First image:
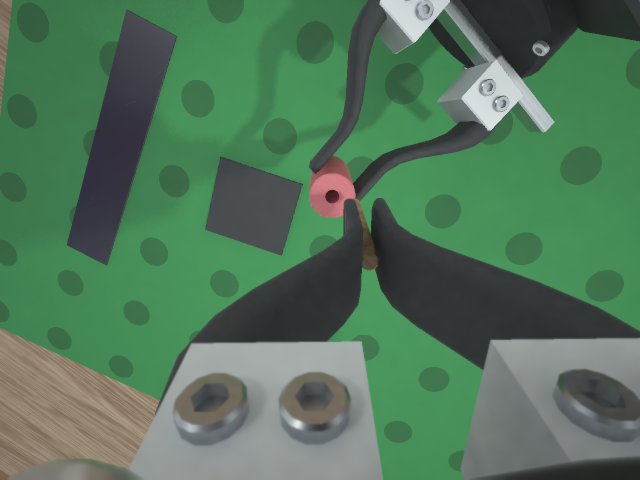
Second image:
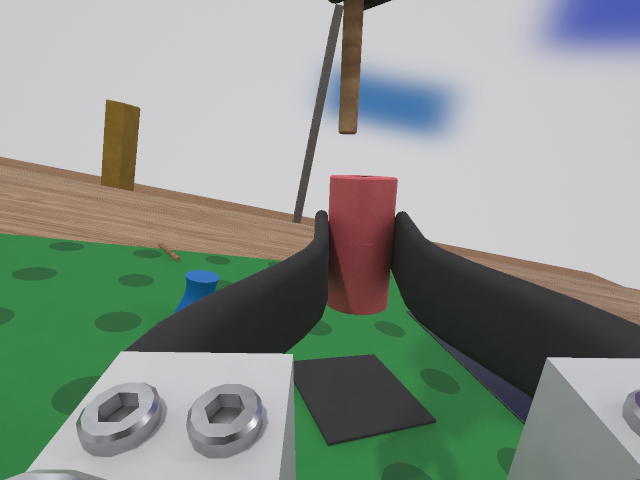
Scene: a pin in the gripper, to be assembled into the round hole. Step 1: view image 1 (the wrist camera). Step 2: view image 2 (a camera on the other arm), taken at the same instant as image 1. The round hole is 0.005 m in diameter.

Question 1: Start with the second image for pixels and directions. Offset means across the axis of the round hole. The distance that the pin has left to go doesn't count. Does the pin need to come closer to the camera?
No.
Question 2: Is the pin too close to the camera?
Yes.
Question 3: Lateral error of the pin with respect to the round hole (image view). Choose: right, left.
Left
